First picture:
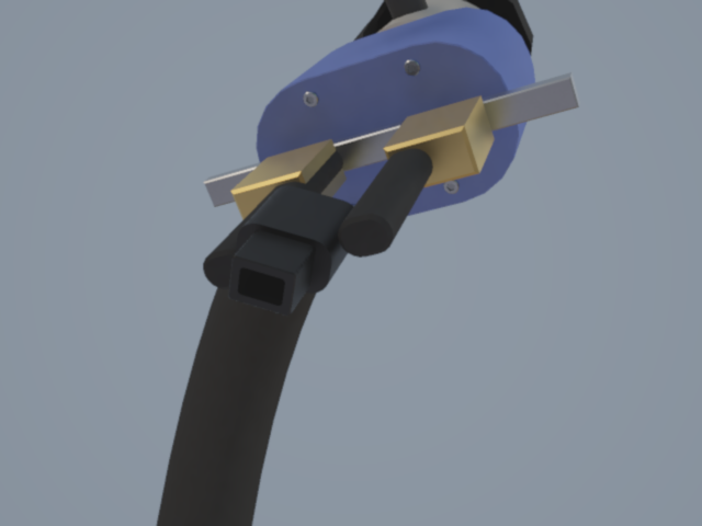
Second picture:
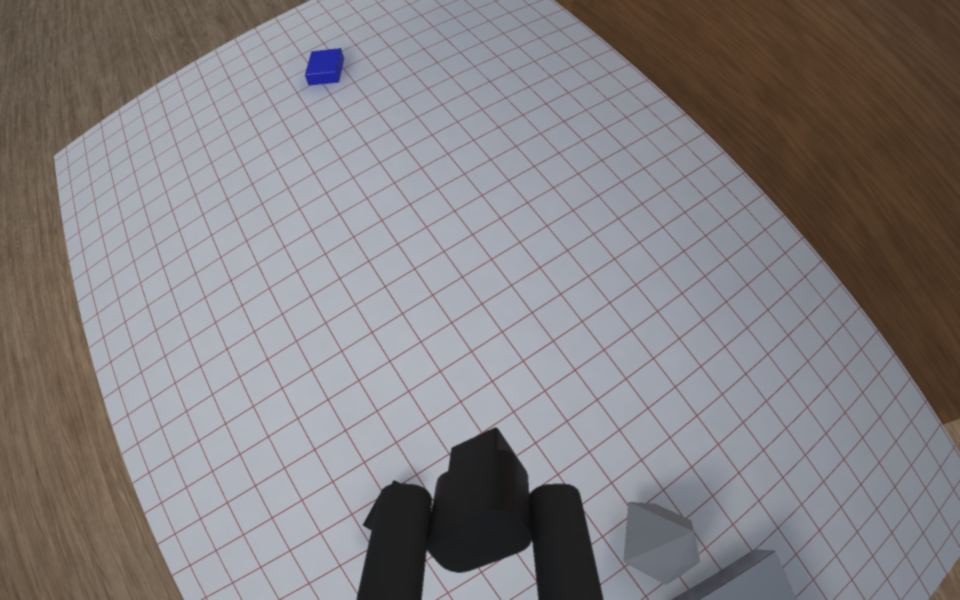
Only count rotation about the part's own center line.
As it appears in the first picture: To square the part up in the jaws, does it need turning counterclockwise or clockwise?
counterclockwise
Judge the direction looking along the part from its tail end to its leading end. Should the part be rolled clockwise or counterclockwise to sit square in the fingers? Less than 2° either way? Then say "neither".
clockwise
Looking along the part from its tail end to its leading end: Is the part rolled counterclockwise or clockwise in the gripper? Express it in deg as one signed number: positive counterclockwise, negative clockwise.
+30
